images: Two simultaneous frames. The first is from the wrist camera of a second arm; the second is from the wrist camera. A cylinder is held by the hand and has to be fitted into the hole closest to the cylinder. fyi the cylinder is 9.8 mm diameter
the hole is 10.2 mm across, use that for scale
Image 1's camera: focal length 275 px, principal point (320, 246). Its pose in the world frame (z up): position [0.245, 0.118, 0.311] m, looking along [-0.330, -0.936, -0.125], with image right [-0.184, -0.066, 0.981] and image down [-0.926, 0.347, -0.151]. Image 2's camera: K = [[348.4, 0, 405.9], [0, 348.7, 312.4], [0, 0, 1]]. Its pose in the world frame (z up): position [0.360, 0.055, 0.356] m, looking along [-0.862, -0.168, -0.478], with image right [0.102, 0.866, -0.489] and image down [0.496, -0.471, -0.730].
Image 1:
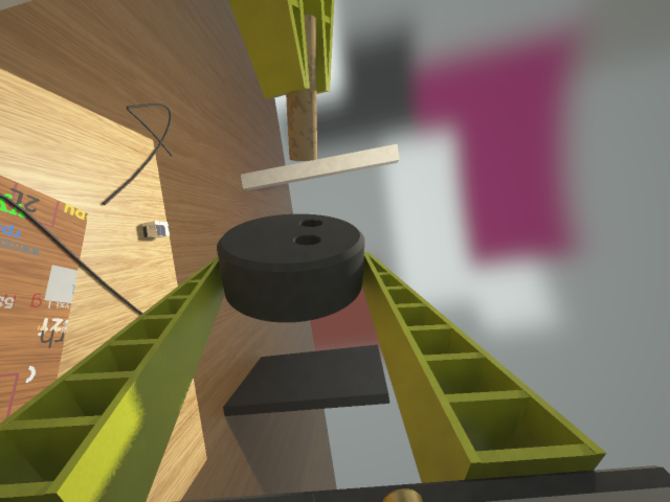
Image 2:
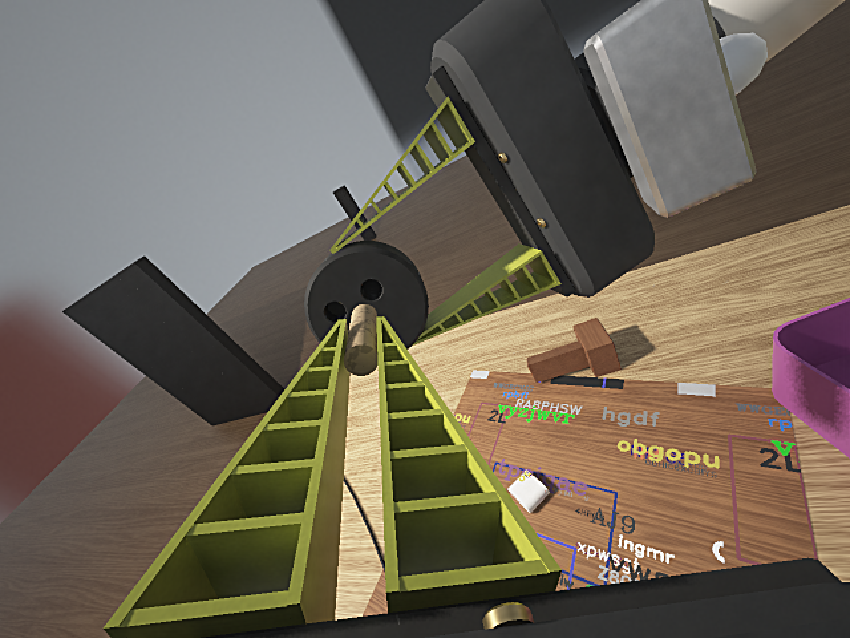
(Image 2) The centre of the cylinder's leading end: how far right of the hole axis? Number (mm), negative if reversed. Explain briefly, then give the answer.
Tip at (364, 316), hole at (371, 290)
Gap along the axis ≈ 29.4 mm
Pushed straight in, it lands at (368, 294)
Its miss has a component of 2.9 px left
Scale that way ≈ 2.16 px/mm
Offset = 2.9 / 2.16 = 1.3 mm
Answer: -1.3
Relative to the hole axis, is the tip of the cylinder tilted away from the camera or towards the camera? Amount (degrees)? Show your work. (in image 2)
If it were straight, the cylinder would be seen about 20° from end-on
It's seen about 19° from end-on
Its back end leans 20 - 19 = 1° towards the camera, so its tip points away from the camera
Answer: 1 degree away
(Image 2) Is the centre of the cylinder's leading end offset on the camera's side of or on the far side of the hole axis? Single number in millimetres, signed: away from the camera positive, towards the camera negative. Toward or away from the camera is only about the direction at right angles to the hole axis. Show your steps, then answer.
Image 2: tip at (364, 316), hole at (371, 290)
Image 1: tip at (303, 159), hole at (307, 239)
Let g be the gap along the axis, d the offset away from image 2's camera, and s the offset to the right in image 2
s ≈ -1.4 mm
In image 2 it looks 10.3 mm out along the axis: 0.28 g + 0.96 d + 0.01 s = 10.3
In image 1 it looks 28.3 mm out along the axis: 0.93 g + 0.27 d - 0.25 s = 28.3
Solving: g = 29.4 mm, d = 2.2 mm
Answer: 2.2
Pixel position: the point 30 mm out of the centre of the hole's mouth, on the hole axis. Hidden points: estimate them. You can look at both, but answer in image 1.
(304, 158)
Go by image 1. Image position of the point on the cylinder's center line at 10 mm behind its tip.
(302, 128)
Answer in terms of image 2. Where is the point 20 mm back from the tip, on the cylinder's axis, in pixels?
(363, 335)
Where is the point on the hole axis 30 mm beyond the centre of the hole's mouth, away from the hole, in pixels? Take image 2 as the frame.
(368, 311)
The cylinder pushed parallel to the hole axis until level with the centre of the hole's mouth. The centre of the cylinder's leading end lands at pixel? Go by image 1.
(306, 237)
